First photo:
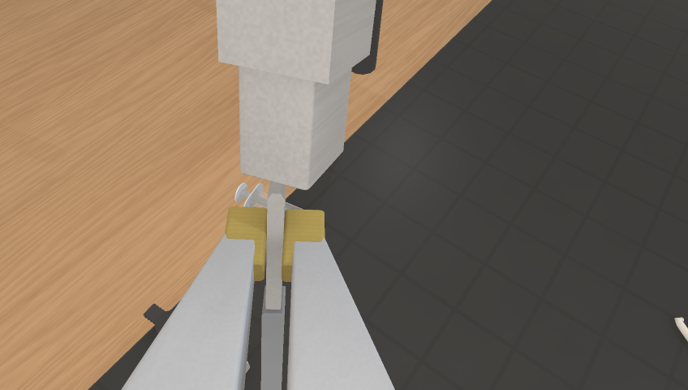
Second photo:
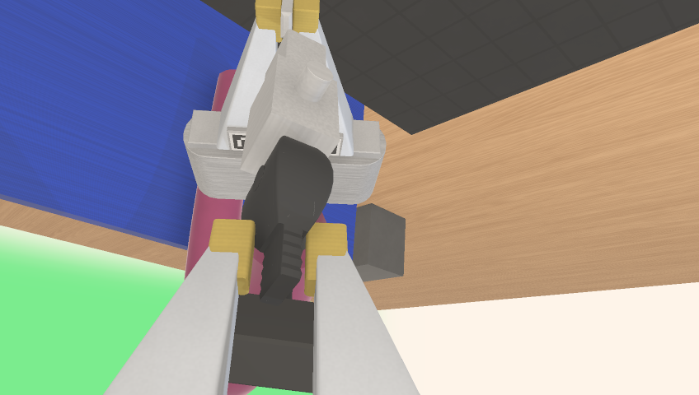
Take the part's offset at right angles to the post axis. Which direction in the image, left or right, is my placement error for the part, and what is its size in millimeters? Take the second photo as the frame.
Right, 4.5 mm

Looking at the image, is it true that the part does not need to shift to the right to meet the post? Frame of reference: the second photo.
Yes

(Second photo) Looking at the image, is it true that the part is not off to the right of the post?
No

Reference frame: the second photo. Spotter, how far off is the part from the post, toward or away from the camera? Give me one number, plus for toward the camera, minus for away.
-7.8 mm

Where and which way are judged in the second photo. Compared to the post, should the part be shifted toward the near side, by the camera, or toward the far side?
Toward the near side, 7.8 mm.

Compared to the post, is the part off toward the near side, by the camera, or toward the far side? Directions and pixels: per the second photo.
Toward the far side, 7.8 mm.

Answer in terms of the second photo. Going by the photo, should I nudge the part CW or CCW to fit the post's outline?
Nudge it 24° CCW.

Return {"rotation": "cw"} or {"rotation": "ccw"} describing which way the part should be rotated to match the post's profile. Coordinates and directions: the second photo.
{"rotation": "ccw"}

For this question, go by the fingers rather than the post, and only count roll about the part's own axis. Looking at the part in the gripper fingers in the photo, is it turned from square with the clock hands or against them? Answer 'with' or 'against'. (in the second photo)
with

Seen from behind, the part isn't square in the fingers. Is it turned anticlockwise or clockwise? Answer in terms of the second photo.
clockwise

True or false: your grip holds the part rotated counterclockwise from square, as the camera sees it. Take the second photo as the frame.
False
